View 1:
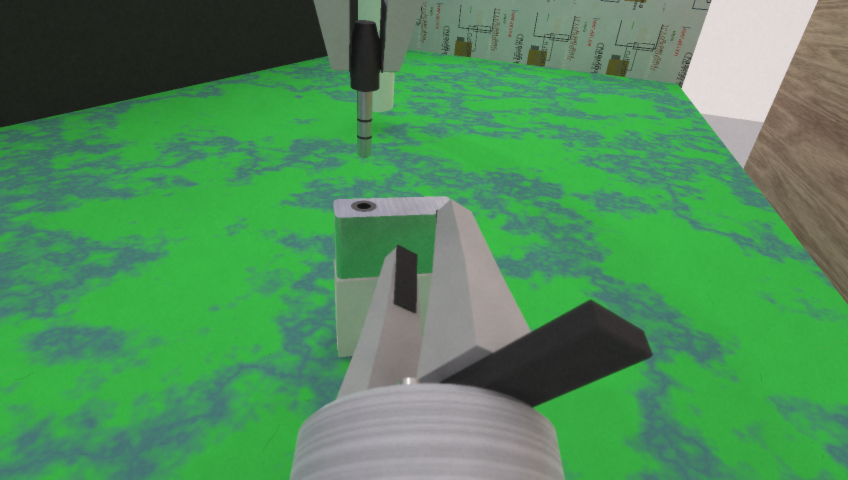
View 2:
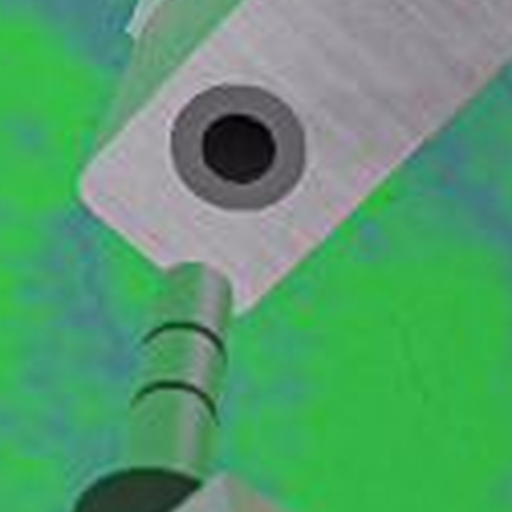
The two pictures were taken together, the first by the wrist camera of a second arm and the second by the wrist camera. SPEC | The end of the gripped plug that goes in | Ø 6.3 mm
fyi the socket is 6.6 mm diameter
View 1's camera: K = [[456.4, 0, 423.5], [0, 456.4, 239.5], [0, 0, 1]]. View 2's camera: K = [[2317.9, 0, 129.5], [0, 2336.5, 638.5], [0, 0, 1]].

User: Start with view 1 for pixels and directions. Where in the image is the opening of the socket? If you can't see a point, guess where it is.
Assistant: (363, 206)
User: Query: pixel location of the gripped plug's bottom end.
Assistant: (364, 155)
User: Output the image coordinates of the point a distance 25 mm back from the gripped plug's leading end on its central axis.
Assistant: (364, 99)
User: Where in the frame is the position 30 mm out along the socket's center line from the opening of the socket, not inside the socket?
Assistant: (364, 143)
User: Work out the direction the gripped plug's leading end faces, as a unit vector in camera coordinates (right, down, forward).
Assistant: [-0.08, 0.82, 0.57]
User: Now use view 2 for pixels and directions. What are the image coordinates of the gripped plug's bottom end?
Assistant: (194, 289)
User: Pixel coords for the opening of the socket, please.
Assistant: (238, 148)
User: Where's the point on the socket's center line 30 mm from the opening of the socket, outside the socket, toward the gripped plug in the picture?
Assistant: (183, 326)
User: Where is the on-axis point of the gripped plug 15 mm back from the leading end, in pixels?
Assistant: (175, 404)
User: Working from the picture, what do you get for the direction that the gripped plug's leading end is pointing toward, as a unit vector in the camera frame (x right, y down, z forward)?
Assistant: [0.11, -0.66, 0.74]
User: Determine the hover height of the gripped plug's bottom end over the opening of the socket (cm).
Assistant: 2.45
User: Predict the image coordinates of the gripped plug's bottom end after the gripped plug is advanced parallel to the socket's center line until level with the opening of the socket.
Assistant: (238, 148)
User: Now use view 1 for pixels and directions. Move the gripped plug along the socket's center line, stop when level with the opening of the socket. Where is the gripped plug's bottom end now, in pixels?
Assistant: (363, 206)
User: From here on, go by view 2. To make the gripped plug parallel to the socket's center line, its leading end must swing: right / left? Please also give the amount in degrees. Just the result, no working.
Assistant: 4.4 degrees right
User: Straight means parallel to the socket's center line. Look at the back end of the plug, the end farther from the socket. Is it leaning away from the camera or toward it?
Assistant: Away
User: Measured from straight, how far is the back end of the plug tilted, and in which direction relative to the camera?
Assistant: 2.7°, away from the camera
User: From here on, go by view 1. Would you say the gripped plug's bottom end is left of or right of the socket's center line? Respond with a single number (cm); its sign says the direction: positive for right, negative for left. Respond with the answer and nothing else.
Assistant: 0.00
